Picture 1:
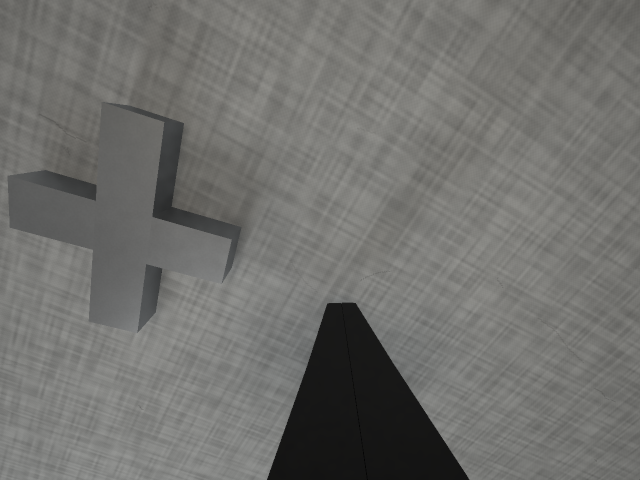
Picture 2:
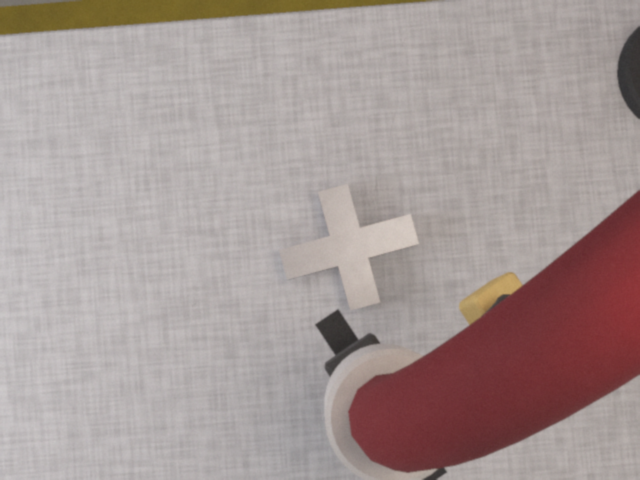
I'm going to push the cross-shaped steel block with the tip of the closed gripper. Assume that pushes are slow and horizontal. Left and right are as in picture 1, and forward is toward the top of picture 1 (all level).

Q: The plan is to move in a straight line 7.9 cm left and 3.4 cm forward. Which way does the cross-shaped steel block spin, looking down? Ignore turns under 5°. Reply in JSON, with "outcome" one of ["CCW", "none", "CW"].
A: {"outcome": "none"}

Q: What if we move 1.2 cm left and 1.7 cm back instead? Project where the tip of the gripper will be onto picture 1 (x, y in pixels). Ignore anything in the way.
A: [316, 335]

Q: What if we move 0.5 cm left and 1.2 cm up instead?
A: [331, 320]

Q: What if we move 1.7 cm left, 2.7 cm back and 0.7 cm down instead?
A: [306, 343]
